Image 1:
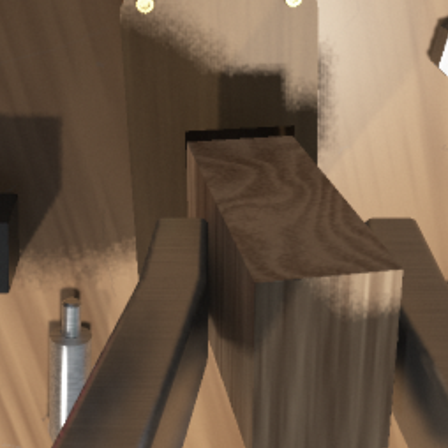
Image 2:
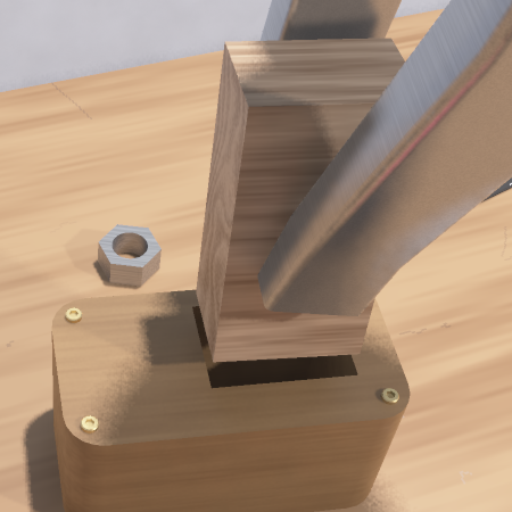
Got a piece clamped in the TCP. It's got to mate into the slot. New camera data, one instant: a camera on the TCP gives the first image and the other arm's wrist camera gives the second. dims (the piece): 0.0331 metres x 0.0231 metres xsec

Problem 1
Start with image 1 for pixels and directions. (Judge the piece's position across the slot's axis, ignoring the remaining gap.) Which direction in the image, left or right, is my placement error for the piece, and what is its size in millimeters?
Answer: Left, 1.0 mm
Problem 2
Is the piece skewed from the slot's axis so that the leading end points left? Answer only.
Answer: yes
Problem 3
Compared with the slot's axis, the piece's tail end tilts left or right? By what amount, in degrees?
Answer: right, 6 degrees
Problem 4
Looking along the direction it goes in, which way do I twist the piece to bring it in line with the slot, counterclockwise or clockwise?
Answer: Twist it 2° counterclockwise.
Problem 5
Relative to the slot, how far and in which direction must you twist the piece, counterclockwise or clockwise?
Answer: Twist it 2° counterclockwise.
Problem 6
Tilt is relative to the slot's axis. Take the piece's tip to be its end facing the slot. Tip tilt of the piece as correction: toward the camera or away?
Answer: As correction, the tip should be tilted 2° away from the camera.
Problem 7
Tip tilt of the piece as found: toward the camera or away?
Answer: As found, the tip is tilted 2° toward the camera.
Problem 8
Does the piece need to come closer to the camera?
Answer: No.
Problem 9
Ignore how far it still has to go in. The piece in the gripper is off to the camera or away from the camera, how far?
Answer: To the camera, 1.2 mm.
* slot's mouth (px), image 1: (241,199)
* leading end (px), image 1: (239,209)
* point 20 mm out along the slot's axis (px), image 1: (250,235)
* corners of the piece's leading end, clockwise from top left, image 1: (186,142), (292,135), (288,272), (188,281)
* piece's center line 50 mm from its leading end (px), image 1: (300,324)
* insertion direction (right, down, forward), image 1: [-0.08, -0.36, 0.93]
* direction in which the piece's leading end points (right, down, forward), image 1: [-0.19, -0.36, 0.91]
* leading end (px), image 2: (275,322)
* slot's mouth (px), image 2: (273,340)
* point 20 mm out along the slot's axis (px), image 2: (287,283)
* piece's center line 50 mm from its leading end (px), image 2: (311,135)
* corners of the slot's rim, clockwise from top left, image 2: (191,306), (330,295), (358,375), (211,388)
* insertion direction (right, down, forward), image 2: [-0.04, 0.63, 0.78]
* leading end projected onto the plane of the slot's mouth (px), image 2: (270,344)
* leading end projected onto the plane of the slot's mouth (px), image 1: (236,196)
